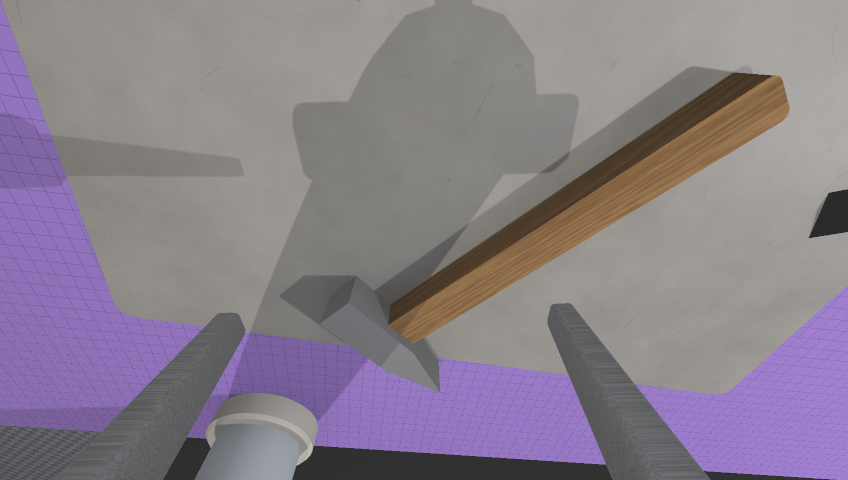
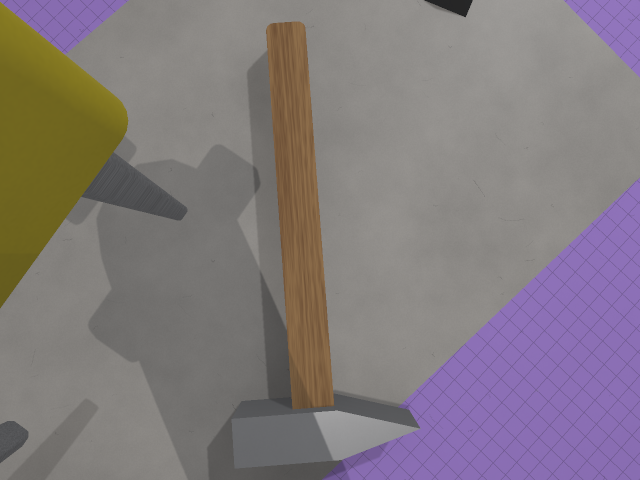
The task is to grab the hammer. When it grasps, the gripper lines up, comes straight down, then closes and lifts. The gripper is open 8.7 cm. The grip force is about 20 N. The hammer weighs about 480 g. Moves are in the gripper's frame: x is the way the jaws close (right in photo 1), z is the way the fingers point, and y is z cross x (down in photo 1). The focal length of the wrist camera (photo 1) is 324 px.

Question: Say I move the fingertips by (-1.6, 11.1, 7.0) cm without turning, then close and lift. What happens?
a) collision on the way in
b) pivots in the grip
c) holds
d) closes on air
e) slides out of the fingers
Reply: d

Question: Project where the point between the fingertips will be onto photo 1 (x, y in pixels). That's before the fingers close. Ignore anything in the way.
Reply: (391, 367)

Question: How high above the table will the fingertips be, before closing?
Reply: 3.2 cm

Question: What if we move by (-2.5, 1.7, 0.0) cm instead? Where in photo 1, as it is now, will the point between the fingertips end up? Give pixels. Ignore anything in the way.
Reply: (320, 360)

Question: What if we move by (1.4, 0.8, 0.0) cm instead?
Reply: (445, 336)

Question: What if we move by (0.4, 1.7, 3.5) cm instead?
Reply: (413, 285)

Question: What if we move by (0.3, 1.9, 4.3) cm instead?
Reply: (412, 278)

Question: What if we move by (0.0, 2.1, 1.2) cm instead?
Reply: (401, 337)

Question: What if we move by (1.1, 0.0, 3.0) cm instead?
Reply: (431, 258)

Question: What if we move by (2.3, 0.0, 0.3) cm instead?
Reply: (474, 308)
